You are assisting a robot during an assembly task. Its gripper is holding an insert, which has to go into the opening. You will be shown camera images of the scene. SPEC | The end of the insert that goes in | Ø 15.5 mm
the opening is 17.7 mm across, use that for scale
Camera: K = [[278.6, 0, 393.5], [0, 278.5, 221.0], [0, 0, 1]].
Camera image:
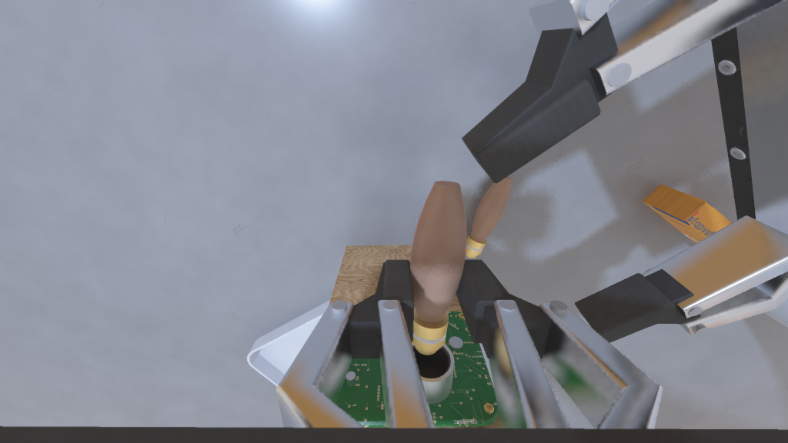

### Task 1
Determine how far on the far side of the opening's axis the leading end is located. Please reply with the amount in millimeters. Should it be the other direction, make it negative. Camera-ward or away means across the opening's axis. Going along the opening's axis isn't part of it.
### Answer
0.3

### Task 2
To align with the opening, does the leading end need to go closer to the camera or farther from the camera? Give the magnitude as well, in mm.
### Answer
0.3 mm closer

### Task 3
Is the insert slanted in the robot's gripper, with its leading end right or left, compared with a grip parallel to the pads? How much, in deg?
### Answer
3 degrees left

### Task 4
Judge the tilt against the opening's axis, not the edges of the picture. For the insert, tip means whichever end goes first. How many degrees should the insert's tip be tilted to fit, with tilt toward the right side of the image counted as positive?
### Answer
4°

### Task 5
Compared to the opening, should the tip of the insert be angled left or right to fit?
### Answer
Right.

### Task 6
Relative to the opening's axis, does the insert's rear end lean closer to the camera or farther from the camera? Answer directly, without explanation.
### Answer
farther

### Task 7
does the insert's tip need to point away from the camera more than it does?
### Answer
yes

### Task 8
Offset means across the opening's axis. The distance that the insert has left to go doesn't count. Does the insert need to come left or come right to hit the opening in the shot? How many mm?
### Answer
Right, 1.6 mm
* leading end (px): (426, 346)
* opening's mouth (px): (429, 358)
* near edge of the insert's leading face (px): (425, 354)
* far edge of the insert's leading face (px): (426, 337)
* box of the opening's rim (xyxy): [409, 342, 448, 376]
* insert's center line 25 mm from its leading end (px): (432, 300)
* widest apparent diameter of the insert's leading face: 22 px
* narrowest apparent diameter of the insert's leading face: 17 px
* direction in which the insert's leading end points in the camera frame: [-0.05, 0.92, 0.38]
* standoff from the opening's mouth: 7.4 mm
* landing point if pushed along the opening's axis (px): (425, 357)
